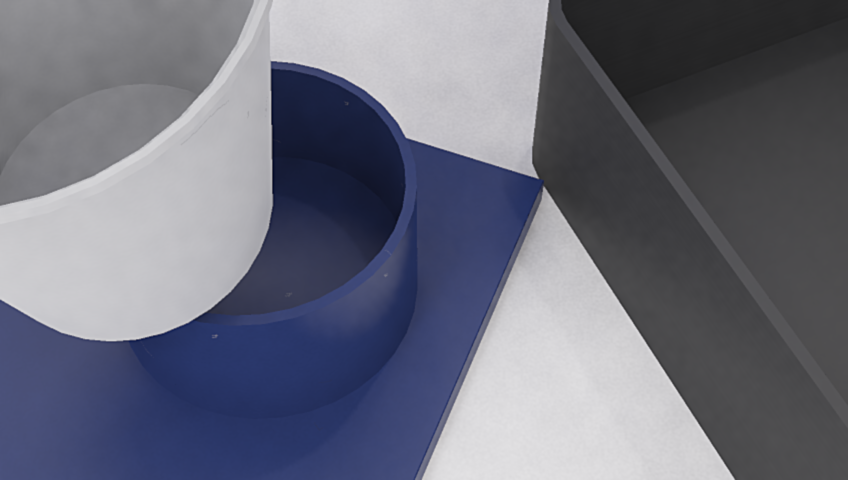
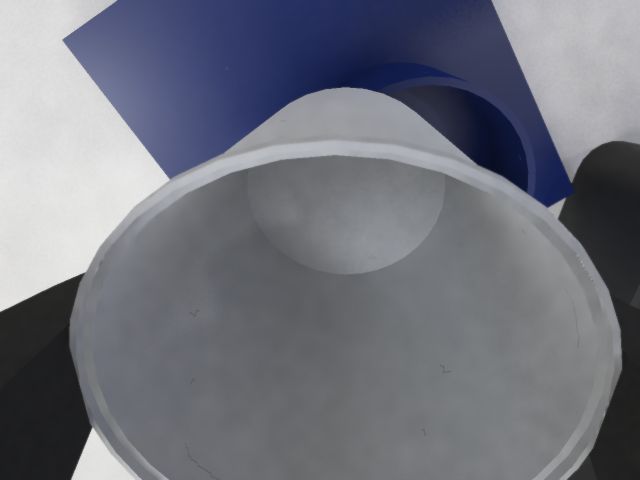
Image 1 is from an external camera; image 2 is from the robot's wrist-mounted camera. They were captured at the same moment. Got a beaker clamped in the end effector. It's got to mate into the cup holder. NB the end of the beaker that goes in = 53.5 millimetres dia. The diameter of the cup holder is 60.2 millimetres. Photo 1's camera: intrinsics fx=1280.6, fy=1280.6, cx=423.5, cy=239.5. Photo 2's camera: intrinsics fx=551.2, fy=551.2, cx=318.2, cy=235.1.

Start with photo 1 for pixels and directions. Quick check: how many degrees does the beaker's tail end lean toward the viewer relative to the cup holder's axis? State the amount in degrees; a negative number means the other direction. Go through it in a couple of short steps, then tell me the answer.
Leading end at (129, 205)
50 mm back along its center line: (43, 56)
If it were straight, that would be at (68, 12)
The difference has a component of 34.5 px toward the viewer
At about 4.69 px/mm, that's 34.5 / 4.69 = 7.4 mm
Its tail end leans asin(7.4 / 50) = 9° that way, so its leading end points away from the viewer
=> 9
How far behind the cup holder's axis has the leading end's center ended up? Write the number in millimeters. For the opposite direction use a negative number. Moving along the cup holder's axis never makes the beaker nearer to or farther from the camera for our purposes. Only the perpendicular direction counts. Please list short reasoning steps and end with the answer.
Photo 1: leading end at (129, 205), cup holder at (251, 183)
Photo 2: leading end at (345, 189), cup holder at (423, 195)
Let g be the gap along the axis, d the offset away from photo 1's camera, and s the offset to the right in photo 1
s ≈ -23.2 mm
In photo 1 it looks -0.2 mm out along the axis: 0.61 g + 0.79 d + 0.06 s = -0.2
In photo 2 it looks -13.8 mm out along the axis: 0.41 g - 0.45 d + 0.79 s = -13.8
Solving: g = 6.9 mm, d = -3.8 mm
=> -3.8
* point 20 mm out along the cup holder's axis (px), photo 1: (239, 116)
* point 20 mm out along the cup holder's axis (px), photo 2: (444, 221)
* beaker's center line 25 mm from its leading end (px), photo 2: (343, 235)
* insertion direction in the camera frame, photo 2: [-0.09, -0.39, 0.92]
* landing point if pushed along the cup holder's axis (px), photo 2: (342, 182)
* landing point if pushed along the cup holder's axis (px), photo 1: (135, 226)
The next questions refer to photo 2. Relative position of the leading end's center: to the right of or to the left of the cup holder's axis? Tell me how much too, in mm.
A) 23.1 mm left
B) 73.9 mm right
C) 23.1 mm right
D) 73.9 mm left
A
